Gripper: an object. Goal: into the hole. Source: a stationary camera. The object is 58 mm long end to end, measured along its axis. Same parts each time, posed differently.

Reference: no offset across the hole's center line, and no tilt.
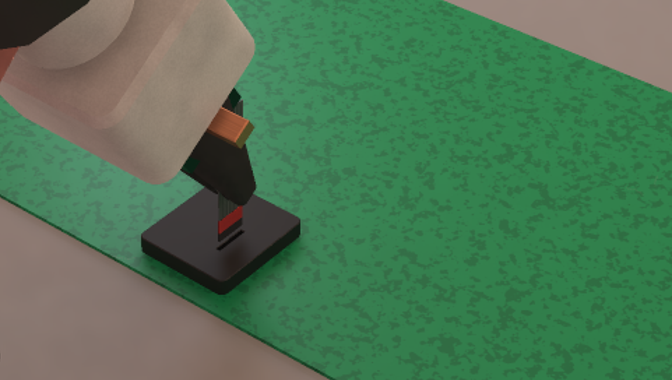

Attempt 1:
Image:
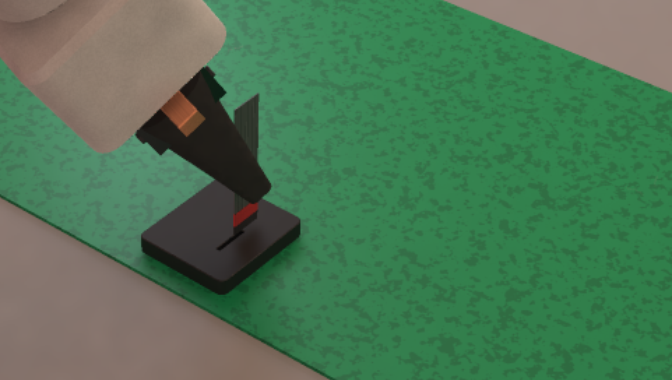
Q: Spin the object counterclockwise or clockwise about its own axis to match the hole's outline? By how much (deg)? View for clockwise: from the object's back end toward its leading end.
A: 0°

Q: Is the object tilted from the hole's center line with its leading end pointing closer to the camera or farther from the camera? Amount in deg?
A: 0°

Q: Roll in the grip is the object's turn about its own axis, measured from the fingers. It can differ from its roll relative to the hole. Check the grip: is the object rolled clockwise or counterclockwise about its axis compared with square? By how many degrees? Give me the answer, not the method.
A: 21° counterclockwise

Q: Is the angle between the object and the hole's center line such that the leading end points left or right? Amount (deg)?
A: 0°

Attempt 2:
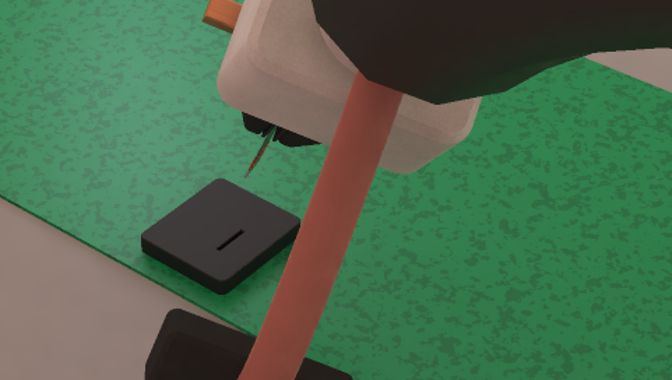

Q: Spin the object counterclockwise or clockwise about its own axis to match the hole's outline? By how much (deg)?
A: 16° clockwise

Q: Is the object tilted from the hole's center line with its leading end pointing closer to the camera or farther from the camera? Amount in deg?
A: 6° farther

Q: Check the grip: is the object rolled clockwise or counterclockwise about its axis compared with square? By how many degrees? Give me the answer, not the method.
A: 16° clockwise

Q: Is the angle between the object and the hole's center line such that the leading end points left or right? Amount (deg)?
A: 21° left

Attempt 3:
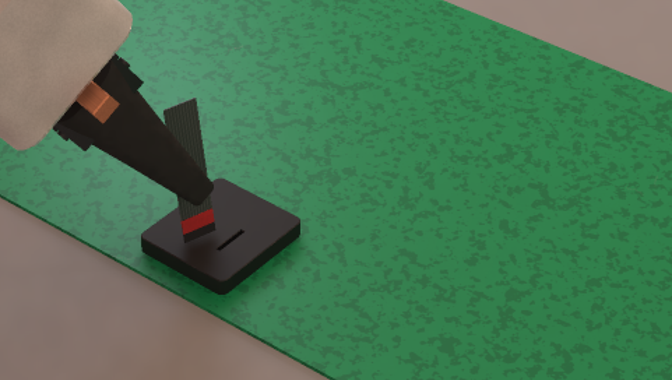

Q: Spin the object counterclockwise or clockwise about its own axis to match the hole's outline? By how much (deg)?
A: 19° counterclockwise

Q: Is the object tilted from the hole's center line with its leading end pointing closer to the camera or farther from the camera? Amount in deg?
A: 6° closer

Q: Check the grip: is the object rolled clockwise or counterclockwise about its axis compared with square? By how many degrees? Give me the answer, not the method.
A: 0°

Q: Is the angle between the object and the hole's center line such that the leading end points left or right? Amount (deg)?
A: 7° right

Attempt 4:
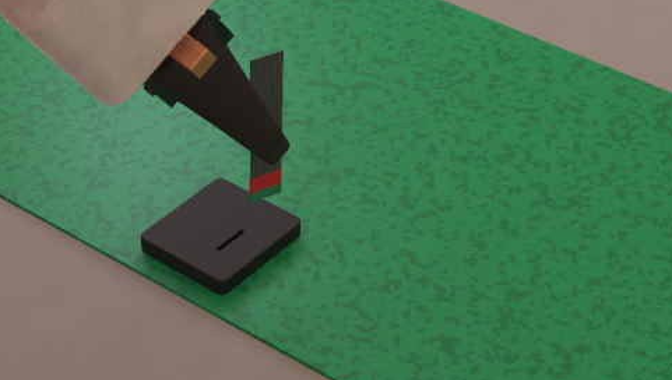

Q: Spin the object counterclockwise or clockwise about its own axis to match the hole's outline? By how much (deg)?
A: 17° counterclockwise

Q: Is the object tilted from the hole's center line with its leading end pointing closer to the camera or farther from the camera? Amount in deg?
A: 6° closer

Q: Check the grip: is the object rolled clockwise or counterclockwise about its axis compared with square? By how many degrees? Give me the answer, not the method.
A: 0°

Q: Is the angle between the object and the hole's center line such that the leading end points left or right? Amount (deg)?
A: 0°

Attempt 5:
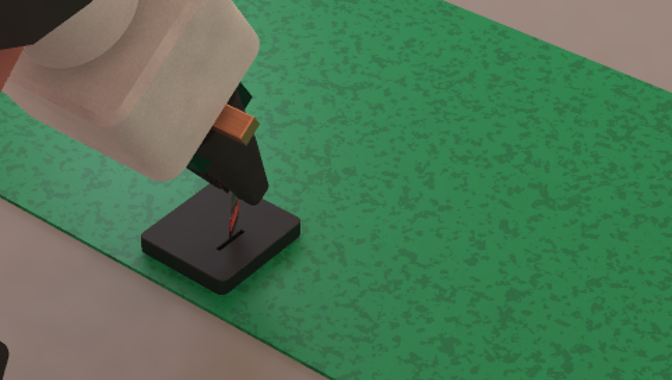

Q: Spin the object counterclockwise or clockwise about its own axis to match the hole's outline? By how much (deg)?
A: 27° clockwise

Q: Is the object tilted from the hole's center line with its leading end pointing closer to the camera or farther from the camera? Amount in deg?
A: 0°

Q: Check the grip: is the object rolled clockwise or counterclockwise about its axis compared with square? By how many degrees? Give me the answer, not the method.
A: 27° counterclockwise

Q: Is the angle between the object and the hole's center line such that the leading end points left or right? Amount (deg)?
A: 2° left
